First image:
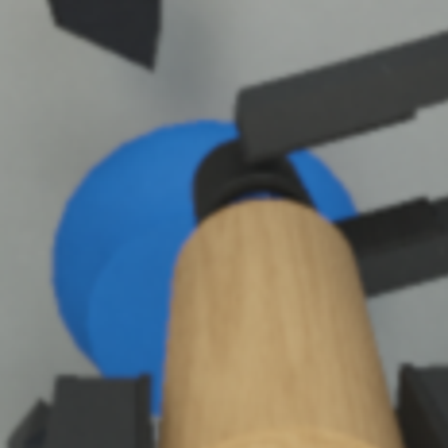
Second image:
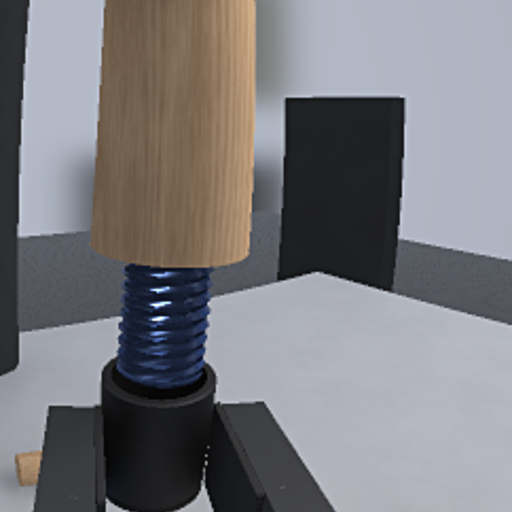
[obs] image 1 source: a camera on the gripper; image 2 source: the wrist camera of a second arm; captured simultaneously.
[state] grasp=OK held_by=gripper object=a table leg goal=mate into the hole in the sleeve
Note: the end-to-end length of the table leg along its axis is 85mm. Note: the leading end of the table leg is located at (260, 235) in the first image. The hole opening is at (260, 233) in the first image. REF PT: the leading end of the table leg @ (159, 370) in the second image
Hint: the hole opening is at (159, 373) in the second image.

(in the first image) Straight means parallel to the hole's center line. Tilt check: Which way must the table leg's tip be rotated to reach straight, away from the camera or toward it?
The tip must be rotated 1.9° toward the camera.

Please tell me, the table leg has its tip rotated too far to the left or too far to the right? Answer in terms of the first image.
Too far to the right.

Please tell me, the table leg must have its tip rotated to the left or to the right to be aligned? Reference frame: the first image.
To the left.

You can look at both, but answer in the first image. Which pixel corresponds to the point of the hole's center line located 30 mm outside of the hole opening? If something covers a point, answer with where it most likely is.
(284, 304)

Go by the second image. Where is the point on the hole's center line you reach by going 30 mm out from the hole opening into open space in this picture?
(168, 214)

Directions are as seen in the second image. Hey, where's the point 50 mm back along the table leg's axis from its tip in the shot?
(177, 86)

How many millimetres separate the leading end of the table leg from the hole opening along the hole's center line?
0.8 mm

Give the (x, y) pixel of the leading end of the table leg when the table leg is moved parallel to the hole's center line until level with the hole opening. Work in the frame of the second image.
(159, 373)

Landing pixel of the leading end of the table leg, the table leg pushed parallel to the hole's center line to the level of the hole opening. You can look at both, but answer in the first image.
(260, 233)

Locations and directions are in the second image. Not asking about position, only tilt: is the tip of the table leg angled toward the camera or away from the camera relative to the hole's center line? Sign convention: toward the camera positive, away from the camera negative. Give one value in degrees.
4.7

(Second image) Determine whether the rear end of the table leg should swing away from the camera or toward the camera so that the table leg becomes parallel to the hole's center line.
toward
